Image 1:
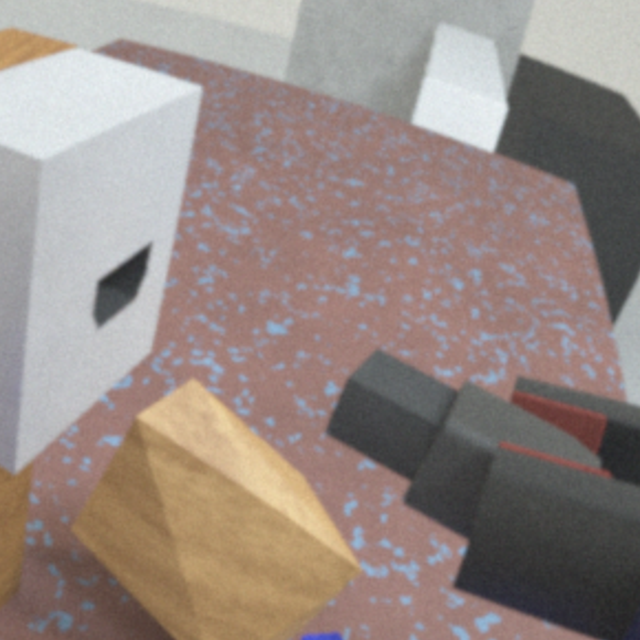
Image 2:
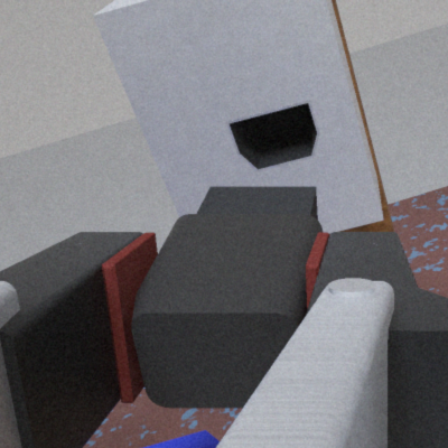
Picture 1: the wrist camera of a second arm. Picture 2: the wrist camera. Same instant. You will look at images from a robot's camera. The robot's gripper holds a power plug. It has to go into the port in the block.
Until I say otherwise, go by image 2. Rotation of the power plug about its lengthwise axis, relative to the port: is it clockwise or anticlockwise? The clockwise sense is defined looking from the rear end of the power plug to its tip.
Clockwise

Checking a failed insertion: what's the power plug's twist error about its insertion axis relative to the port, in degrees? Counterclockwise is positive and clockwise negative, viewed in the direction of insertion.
-13°

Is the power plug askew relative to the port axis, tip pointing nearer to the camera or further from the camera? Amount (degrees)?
Nearer, 2 deg

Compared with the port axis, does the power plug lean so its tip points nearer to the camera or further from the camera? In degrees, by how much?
Nearer, 2 deg

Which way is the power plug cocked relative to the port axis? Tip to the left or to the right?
Right

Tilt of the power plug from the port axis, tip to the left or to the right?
Right

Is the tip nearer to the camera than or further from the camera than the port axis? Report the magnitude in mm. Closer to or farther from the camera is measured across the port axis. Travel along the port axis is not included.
Nearer, 0.6 mm
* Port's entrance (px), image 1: x=121, y=287
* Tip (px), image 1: x=349, y=391
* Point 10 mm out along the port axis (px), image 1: x=168, y=309
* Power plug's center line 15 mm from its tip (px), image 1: x=427, y=434
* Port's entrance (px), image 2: x=276, y=138
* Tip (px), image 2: x=266, y=216
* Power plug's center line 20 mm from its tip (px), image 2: x=249, y=271
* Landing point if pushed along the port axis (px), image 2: x=280, y=136
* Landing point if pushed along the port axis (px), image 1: x=124, y=284
